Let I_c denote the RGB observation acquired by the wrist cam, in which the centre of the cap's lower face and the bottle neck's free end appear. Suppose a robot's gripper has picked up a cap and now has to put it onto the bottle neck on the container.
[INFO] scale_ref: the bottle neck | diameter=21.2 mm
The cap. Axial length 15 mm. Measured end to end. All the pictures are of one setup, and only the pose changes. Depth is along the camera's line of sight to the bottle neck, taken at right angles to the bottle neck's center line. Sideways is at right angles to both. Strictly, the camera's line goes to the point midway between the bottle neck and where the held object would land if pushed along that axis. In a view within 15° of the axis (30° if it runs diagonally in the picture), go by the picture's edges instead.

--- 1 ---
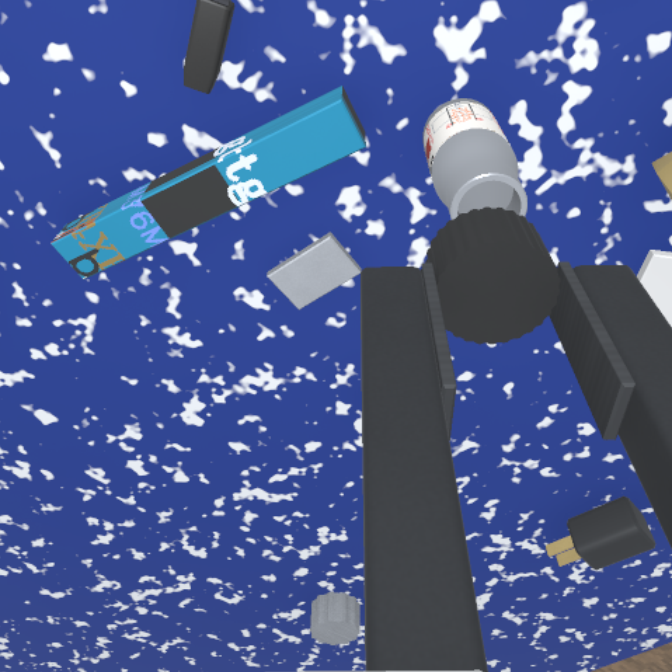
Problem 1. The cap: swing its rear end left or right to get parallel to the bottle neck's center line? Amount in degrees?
0 deg
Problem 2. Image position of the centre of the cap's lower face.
(483, 259)
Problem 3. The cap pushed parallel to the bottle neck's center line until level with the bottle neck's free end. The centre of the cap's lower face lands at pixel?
(466, 206)
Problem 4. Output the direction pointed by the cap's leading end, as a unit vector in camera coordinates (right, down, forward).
[-0.01, -0.58, 0.82]

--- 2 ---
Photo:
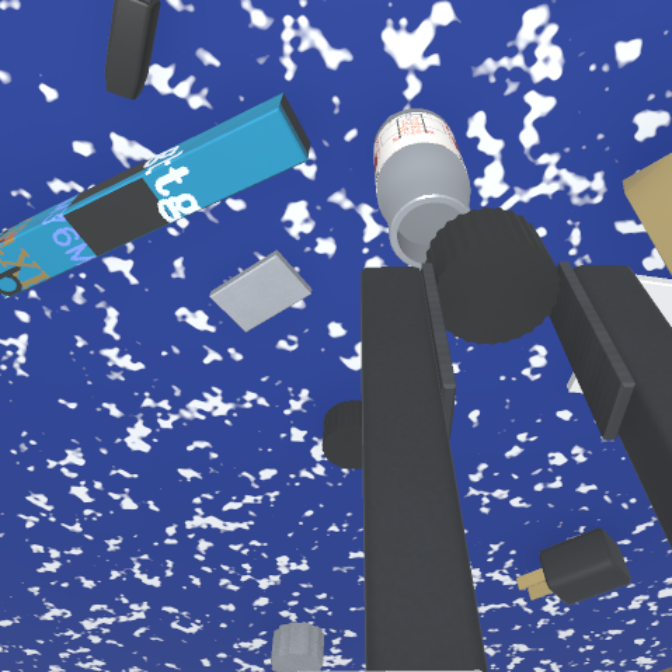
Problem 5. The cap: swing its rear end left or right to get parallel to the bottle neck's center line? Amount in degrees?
Left, 1 deg
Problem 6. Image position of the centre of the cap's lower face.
(482, 259)
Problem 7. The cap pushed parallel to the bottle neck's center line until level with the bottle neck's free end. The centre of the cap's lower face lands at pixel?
(477, 242)
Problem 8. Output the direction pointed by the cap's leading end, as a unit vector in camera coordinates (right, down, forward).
[-0.02, -0.57, 0.82]

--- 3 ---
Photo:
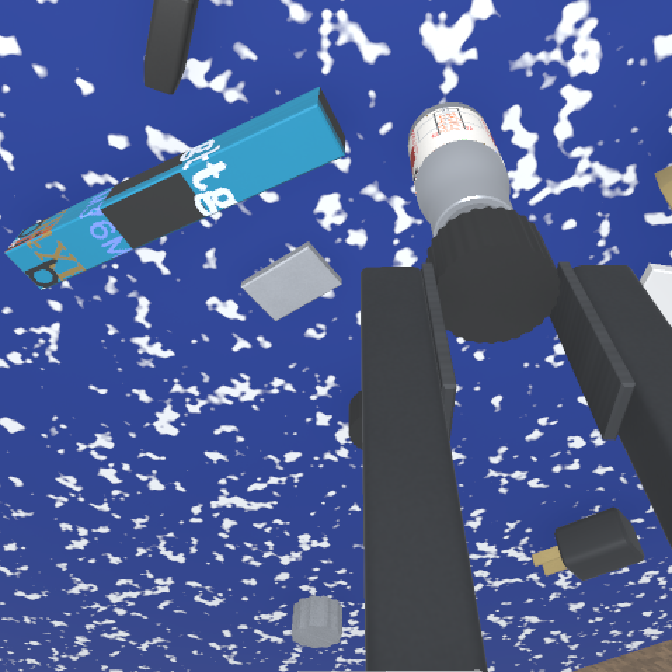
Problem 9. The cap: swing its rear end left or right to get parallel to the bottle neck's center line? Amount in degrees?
0 deg
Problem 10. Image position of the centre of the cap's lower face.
(484, 257)
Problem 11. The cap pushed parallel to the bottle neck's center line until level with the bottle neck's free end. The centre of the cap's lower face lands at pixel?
(477, 235)
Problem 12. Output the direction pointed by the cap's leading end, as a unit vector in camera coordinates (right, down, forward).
[-0.01, -0.61, 0.79]

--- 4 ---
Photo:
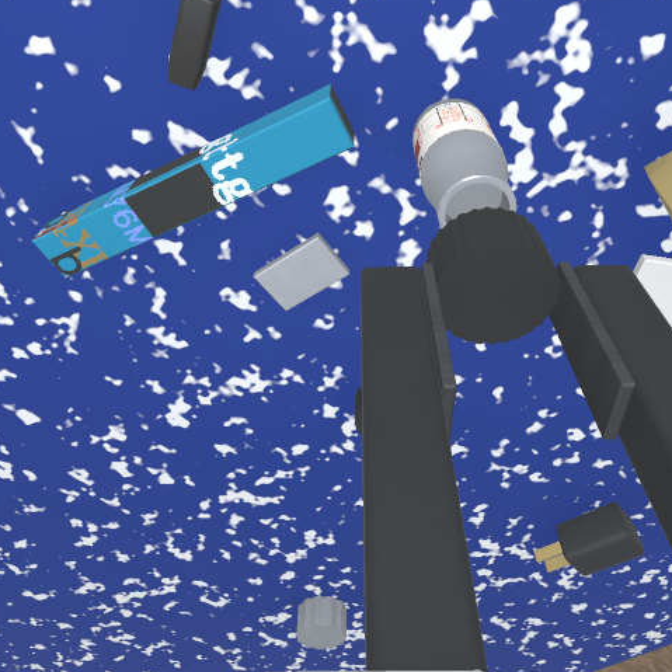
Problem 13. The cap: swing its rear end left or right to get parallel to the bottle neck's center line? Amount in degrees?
0 deg
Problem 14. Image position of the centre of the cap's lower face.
(483, 259)
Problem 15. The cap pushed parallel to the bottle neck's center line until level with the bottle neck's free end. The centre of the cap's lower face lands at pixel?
(468, 212)
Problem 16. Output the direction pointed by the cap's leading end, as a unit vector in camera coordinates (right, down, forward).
[0.00, -0.58, 0.82]

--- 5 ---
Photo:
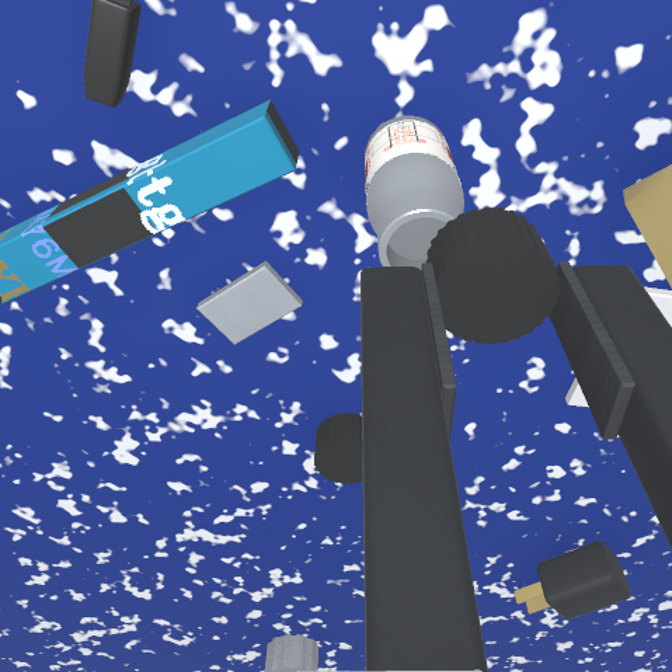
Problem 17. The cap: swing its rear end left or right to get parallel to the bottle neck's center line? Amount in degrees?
0 deg
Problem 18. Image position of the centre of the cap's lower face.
(483, 259)
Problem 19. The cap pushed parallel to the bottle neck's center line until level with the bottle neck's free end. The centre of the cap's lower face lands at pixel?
(483, 258)
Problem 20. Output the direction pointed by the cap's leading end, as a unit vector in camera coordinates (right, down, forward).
[0.00, -0.57, 0.82]

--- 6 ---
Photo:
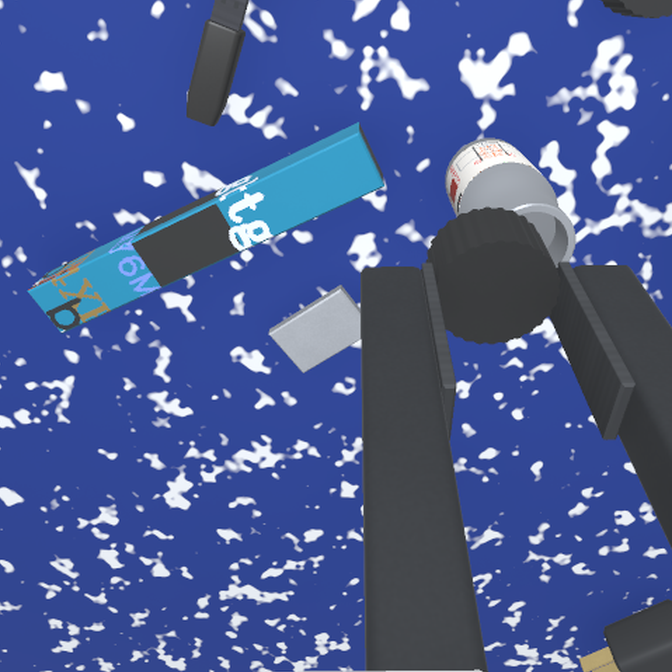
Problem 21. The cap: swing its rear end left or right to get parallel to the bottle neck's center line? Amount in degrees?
Right, 4 deg
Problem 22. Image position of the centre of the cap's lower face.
(483, 259)
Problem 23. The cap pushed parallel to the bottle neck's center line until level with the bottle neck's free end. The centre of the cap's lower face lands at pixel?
(482, 255)
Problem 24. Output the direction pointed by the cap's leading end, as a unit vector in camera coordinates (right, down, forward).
[0.00, -0.58, 0.82]

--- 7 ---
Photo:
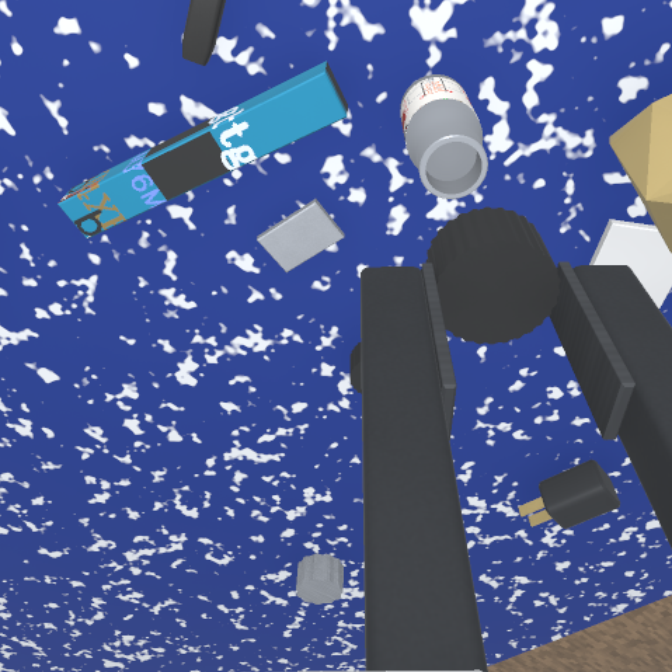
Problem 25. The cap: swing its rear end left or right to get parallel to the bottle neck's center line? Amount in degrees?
0 deg
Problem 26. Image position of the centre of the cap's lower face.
(483, 259)
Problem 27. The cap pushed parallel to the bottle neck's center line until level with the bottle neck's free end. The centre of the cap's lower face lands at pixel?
(453, 168)
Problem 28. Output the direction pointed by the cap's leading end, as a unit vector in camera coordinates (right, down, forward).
[0.00, -0.58, 0.82]

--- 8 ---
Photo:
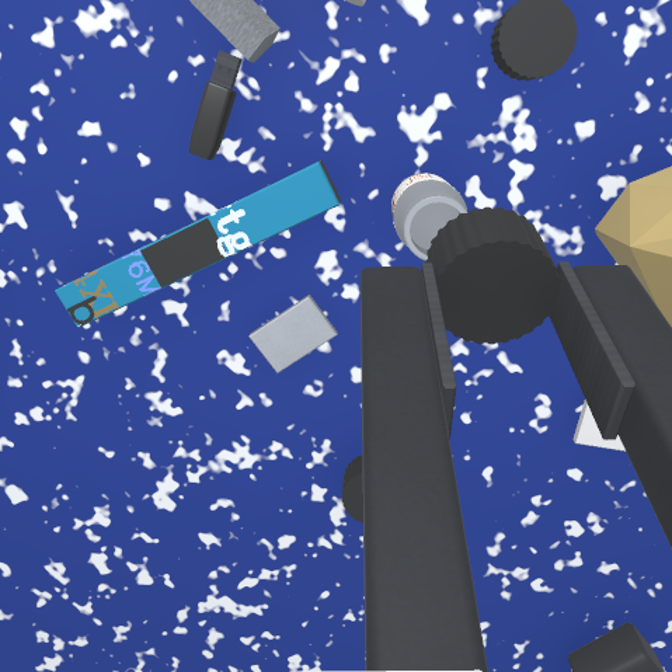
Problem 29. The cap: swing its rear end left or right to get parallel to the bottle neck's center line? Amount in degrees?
Left, 2 deg
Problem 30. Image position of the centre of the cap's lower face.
(483, 259)
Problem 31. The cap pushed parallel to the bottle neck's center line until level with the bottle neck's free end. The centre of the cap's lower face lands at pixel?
(457, 225)
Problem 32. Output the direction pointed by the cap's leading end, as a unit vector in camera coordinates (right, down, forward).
[0.00, -0.58, 0.82]
